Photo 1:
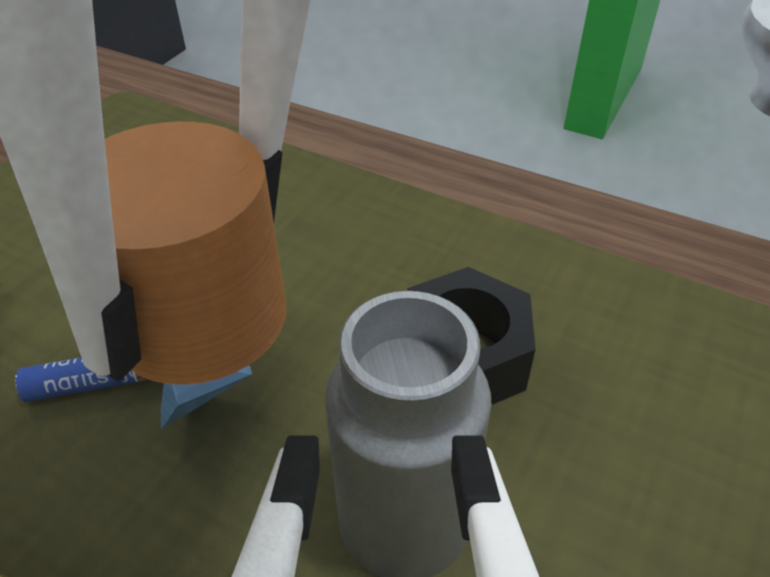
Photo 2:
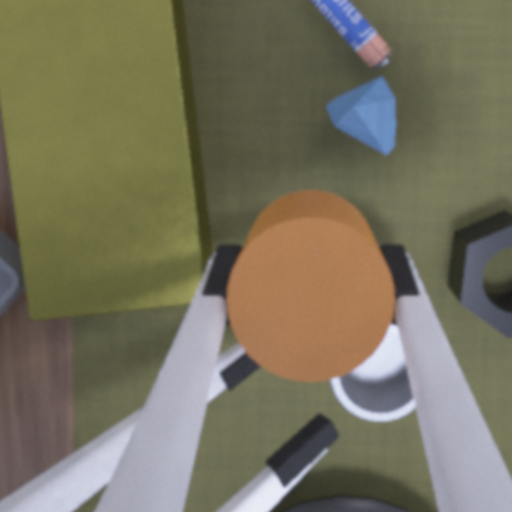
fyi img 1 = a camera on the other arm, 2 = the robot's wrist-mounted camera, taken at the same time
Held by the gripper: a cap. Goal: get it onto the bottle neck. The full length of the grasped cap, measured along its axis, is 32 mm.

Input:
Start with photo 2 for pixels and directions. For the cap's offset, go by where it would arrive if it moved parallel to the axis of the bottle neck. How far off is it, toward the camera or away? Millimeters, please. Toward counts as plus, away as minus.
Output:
+37.4 mm
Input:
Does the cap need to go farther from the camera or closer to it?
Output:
Farther from the camera, by 37.4 mm.
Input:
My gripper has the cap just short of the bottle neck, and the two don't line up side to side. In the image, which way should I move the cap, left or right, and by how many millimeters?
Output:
Right, 12.8 mm
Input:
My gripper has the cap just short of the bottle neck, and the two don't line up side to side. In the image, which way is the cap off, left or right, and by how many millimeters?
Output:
Left, 12.8 mm
